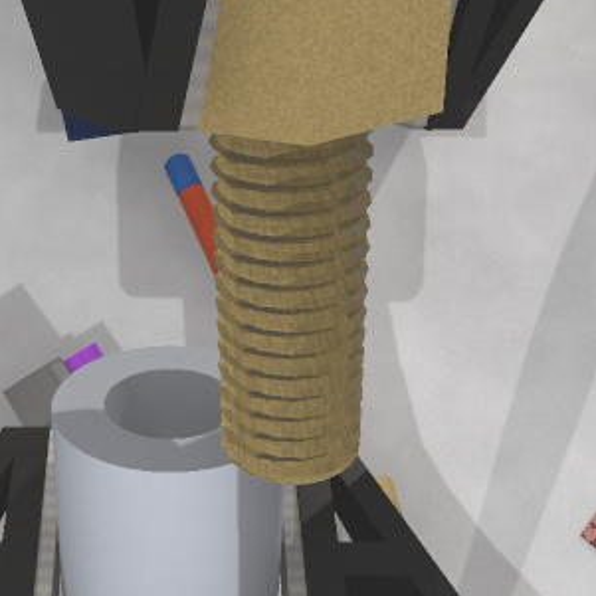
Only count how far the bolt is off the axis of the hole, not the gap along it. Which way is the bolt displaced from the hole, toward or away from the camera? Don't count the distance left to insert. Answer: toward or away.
toward
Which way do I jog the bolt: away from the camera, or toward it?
away
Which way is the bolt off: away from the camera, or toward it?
toward
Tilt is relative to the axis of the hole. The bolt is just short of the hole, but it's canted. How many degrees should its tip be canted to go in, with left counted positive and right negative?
+3°
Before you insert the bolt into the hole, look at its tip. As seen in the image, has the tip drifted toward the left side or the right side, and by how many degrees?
The right side, 3 degrees
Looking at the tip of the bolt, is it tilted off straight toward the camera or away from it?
Away
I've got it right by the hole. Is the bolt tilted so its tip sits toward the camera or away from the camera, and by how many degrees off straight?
Tip away from the camera, 3°
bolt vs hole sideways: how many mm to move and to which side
9.0 mm, left
